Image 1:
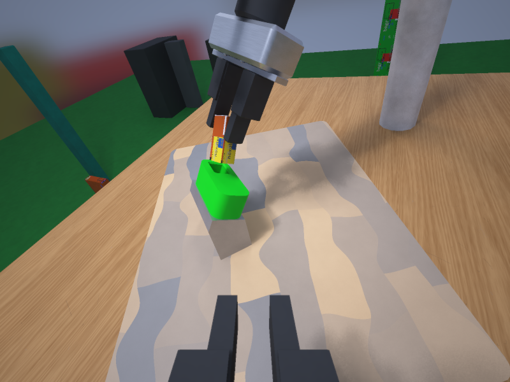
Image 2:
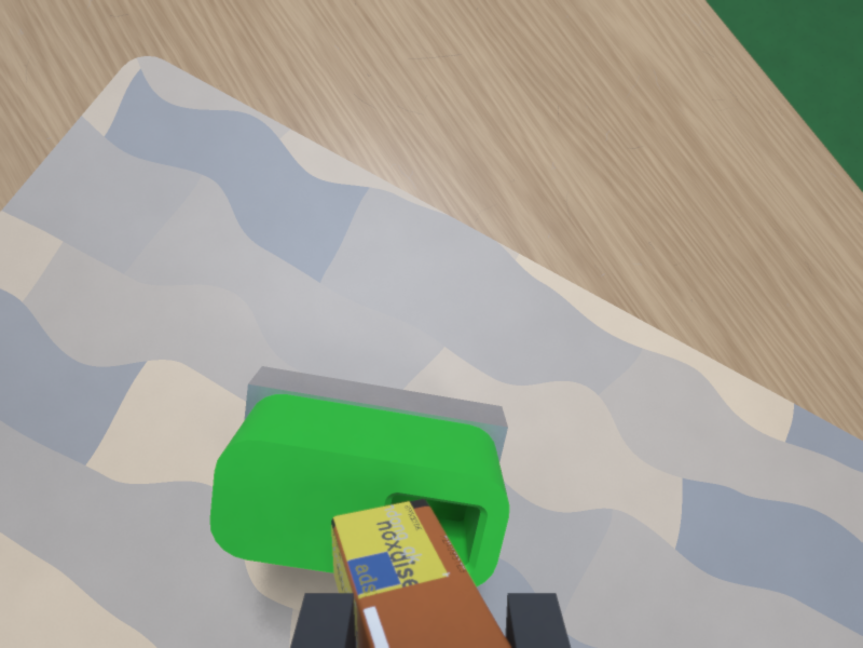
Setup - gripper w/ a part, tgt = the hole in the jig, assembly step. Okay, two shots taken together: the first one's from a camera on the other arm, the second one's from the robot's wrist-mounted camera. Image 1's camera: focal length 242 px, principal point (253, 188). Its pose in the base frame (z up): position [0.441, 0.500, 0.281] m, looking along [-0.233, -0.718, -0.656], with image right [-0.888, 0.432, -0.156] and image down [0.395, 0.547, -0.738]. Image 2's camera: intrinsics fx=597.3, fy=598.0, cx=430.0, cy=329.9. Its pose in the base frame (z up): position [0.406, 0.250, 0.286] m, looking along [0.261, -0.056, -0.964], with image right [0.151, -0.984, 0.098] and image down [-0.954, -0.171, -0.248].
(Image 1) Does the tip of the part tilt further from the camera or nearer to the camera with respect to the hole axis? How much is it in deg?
nearer, 17 degrees
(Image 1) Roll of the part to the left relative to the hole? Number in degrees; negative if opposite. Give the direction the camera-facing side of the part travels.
-10
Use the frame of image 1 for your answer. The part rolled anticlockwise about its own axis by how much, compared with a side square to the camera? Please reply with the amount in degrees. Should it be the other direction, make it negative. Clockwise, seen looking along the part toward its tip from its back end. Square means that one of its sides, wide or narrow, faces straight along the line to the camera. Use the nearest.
35
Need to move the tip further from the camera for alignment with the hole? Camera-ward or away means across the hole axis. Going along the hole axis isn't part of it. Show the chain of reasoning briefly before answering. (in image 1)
Image 1: tip at (221, 161), hole at (219, 167)
Image 2: tip at (381, 539), hole at (431, 534)
Let g be the gap along the axis, d the offset away from image 1's camera, and s the offset to the right in image 1
s ≈ 0.3 mm
In image 1 it looks 7.8 mm out along the axis: 0.91 g + 0.41 d = 7.8
In image 2 it looks -13.8 mm across the axis (right is positive): 0.79 d - 0.61 s = -13.8
Solving: g = 16.3 mm, d = -17.2 mm
Final answer: yes
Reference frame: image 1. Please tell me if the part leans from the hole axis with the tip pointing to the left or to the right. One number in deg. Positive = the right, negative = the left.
9
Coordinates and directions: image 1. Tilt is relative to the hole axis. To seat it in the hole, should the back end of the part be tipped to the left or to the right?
right
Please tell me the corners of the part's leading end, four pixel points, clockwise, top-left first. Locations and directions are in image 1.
(209, 159), (222, 160), (234, 164), (220, 163)
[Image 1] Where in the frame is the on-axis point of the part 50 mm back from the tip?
(226, 121)
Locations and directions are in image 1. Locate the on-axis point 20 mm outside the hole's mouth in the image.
(223, 154)
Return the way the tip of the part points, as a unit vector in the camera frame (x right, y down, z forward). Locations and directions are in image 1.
[-0.15, 0.97, 0.19]
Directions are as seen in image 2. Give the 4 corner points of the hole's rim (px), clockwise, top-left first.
(392, 497), (482, 511), (468, 570), (381, 557)
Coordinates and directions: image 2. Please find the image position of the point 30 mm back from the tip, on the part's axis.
(414, 620)
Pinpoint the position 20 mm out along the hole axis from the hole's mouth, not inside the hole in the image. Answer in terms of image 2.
(431, 579)
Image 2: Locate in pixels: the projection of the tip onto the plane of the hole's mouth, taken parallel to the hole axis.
(385, 506)
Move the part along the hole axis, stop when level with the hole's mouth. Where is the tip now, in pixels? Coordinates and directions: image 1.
(218, 173)
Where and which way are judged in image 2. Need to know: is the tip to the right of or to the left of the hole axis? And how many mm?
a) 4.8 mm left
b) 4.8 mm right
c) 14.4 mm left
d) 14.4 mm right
c
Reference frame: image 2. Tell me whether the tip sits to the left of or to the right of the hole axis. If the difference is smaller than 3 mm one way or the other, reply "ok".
left
